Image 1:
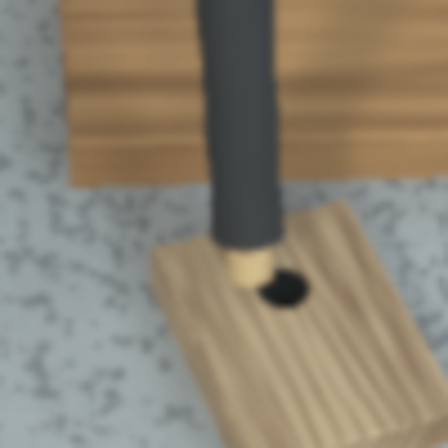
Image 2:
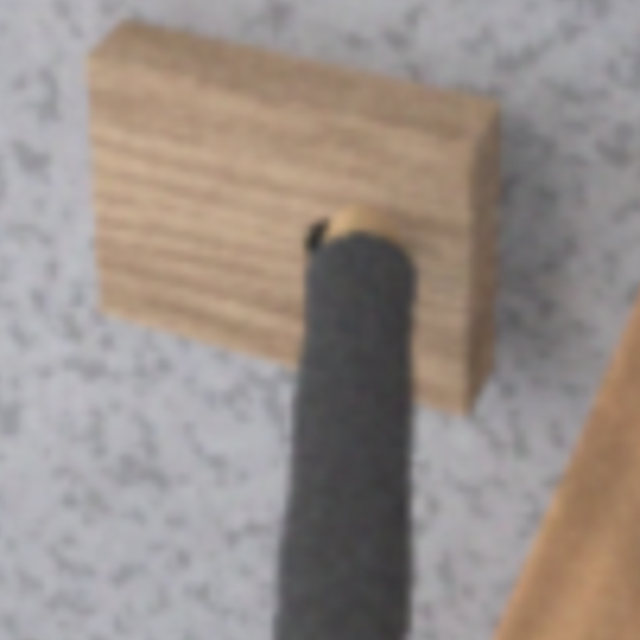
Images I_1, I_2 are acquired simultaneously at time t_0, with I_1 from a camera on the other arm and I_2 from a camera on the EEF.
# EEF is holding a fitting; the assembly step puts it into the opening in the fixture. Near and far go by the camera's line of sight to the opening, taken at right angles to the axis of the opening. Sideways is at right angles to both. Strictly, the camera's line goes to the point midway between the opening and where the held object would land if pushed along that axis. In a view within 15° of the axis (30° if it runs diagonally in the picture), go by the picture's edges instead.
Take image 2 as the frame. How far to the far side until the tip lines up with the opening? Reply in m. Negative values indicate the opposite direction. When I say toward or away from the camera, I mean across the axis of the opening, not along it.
0.0043

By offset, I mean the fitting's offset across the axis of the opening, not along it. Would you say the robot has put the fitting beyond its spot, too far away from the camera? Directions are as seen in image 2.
No
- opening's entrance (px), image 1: (283, 288)
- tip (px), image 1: (250, 274)
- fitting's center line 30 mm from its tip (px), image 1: (238, 55)
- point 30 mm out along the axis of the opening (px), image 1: (304, 119)
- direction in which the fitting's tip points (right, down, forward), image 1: [0.04, 0.84, 0.55]
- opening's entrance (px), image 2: (341, 252)
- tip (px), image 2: (363, 232)
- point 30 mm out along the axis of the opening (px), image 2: (182, 497)
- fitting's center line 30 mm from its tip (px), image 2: (348, 505)
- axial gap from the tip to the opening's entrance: 0.0011 m
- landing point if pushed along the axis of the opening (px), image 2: (368, 224)
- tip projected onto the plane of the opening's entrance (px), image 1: (250, 280)

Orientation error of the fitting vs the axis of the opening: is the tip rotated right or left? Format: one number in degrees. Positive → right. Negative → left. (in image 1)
8

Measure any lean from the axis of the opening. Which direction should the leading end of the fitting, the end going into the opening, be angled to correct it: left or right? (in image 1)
left
